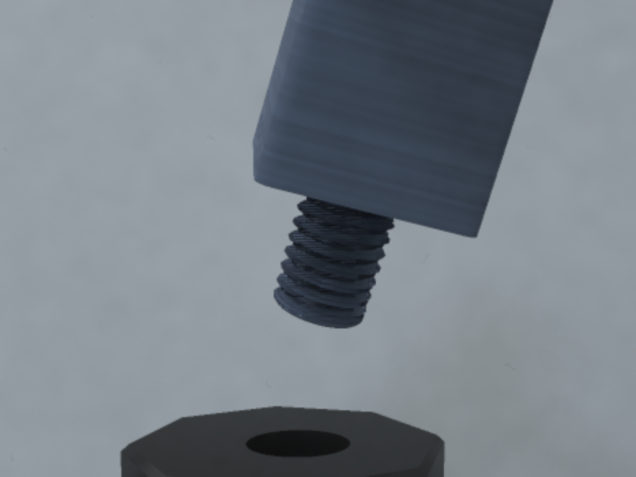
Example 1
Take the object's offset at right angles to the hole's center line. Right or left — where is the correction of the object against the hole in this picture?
Left
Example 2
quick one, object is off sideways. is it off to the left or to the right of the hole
to the right
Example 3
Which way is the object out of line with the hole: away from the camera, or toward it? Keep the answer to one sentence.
It is out of line away from the camera.
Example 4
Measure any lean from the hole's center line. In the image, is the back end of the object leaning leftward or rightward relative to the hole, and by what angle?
Rightward, 16°
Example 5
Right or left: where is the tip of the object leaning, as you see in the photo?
left
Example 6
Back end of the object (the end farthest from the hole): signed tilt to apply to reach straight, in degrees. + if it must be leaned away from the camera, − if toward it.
16°
